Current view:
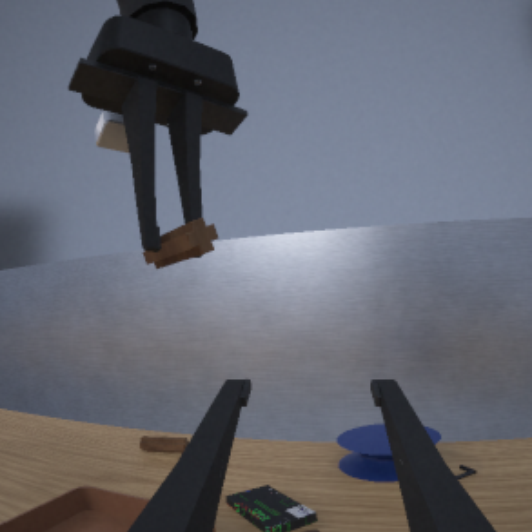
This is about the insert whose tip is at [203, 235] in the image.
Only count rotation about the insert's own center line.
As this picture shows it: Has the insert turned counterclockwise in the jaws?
Yes
